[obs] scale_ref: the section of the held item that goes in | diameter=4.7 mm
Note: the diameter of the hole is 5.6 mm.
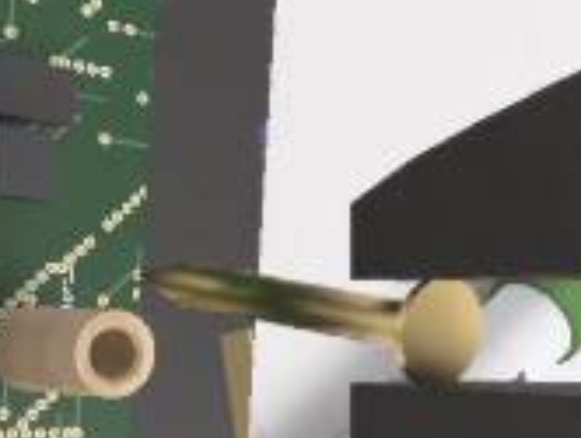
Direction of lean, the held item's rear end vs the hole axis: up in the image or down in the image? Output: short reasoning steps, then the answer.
Tip at (145, 275)
30 mm back along its center line: (340, 312)
If it were straight, that would be at (337, 280)
The difference has a component of 32.7 px down in the image
At about 10.32 px/mm, that's 32.7 / 10.32 = 3.2 mm
Its rear end leans asin(3.2 / 30) = 6° that way, so its tip points up in the image
So: Down

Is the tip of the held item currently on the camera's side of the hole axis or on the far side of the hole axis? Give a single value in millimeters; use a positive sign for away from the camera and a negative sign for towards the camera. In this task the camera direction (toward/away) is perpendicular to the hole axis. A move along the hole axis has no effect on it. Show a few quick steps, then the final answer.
Tip at (145, 275), hole at (115, 353)
Gap along the axis ≈ 2.1 mm
Pushed straight in, it lands at (133, 275)
Its miss has a component of 13.3 px away from the camera
Scale that way ≈ 8.42 px/mm
Offset = 13.3 / 8.42 = 1.6 mm
So: 1.6

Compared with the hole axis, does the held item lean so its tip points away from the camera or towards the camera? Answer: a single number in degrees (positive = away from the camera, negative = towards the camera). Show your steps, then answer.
If it were straight, the held item would be seen about 35° from end-on
It's seen about 36° from end-on
Its rear end leans 36 - 35 = 1° away from the camera, so its tip points towards the camera
So: -1

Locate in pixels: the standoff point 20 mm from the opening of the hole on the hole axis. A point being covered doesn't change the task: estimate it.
(237, 362)

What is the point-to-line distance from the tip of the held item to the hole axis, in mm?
8.6 mm
